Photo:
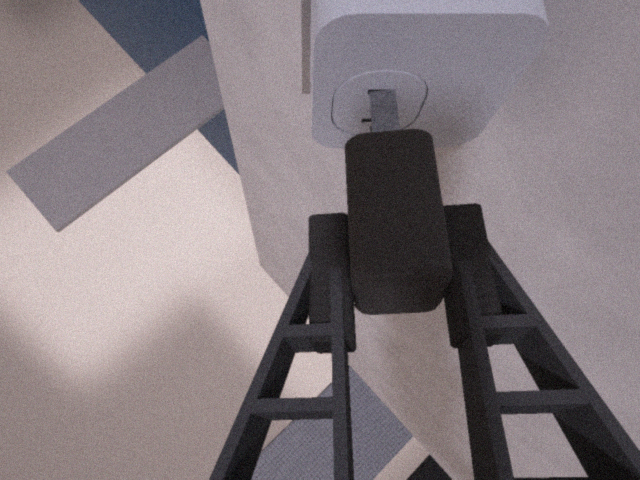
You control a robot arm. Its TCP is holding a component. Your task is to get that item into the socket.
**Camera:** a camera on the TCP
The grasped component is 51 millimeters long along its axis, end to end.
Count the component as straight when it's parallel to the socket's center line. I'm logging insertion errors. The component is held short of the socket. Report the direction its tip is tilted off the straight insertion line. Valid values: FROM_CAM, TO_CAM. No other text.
FROM_CAM
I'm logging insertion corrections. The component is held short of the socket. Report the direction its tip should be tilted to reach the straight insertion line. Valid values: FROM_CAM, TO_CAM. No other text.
TO_CAM
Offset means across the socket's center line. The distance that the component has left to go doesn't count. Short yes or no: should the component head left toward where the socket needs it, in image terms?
Yes
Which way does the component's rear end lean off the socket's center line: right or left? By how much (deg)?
1° right
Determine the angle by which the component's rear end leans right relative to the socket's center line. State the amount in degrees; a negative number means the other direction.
1
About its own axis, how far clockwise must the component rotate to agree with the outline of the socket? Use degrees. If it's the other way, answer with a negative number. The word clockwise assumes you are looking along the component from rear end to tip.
8
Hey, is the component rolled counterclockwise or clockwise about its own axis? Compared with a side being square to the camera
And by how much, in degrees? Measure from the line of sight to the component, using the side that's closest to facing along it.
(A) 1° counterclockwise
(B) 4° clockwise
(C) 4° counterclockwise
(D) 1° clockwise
B
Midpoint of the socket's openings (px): (377, 106)
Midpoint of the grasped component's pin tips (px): (381, 109)
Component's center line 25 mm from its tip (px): (389, 192)
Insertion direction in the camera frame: [-0.03, -0.96, 0.29]
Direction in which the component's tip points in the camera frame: [-0.01, -0.90, 0.43]
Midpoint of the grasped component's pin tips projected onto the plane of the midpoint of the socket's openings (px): (381, 105)
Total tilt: 9°
